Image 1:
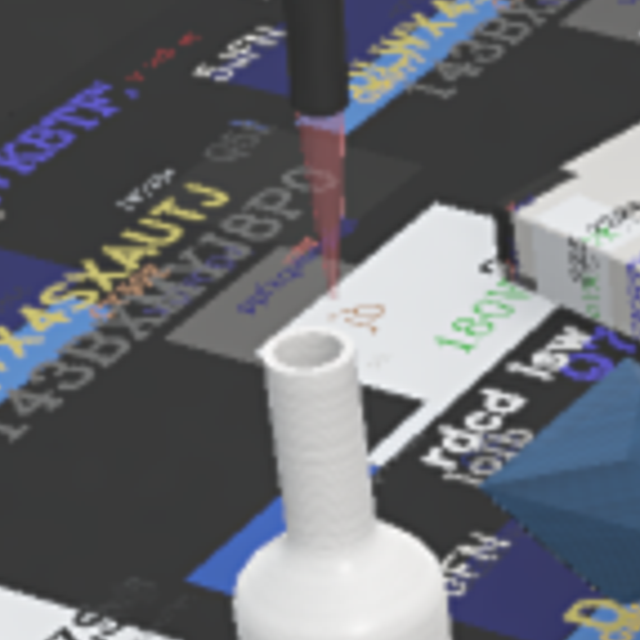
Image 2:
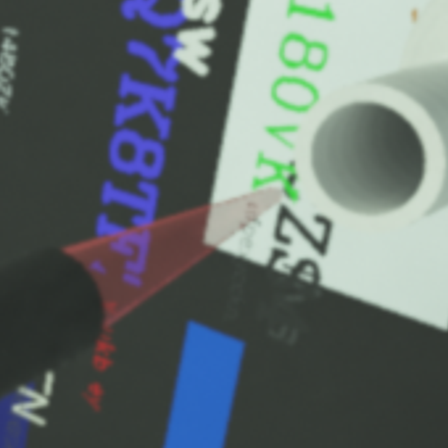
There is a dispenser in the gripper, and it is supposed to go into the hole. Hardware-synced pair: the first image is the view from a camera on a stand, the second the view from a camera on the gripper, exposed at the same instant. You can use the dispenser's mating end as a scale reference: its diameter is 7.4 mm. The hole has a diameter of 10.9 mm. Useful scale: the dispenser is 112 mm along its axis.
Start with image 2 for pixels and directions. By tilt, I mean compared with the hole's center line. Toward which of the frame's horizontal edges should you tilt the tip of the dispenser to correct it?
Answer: Toward the bottom edge
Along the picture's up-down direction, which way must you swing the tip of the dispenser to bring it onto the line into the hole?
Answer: Downward
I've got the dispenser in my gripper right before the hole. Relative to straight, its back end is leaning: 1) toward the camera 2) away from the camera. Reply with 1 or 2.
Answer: 2
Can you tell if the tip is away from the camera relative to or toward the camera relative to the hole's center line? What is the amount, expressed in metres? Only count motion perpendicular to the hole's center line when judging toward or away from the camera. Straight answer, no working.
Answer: 0.0048 m away
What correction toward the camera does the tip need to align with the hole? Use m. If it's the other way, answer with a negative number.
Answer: 0.0048
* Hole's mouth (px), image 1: (308, 350)
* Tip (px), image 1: (333, 297)
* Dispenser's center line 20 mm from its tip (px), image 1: (325, 181)
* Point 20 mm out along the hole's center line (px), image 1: (294, 240)
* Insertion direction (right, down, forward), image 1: [-0.03, 0.81, 0.58]
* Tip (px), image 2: (275, 194)
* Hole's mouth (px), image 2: (366, 158)
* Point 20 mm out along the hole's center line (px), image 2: (259, 199)
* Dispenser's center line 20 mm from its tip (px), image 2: (152, 254)
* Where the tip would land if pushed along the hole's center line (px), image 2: (321, 176)
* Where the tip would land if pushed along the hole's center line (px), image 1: (339, 346)
